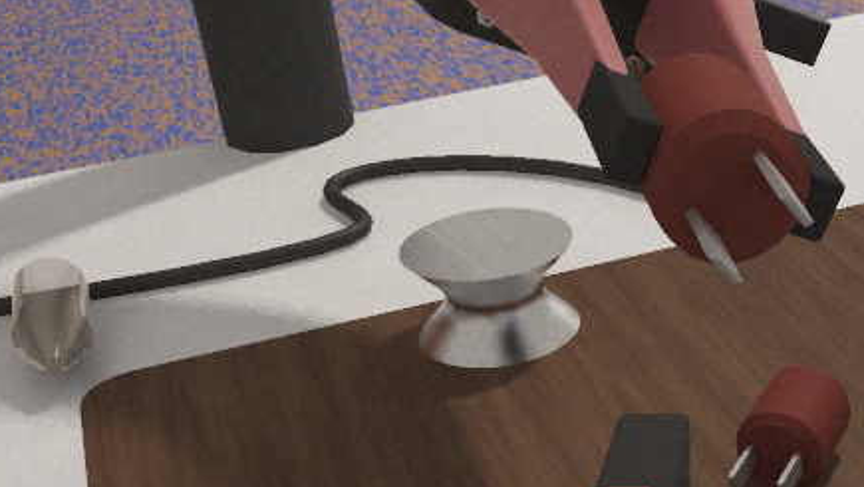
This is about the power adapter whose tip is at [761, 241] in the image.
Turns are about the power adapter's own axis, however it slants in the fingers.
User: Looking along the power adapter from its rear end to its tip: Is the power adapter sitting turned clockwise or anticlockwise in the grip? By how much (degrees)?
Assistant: 29° anticlockwise
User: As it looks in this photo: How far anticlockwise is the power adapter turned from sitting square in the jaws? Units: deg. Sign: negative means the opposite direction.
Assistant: -29
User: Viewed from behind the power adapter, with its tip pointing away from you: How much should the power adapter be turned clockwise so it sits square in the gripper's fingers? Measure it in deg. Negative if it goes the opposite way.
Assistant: 29
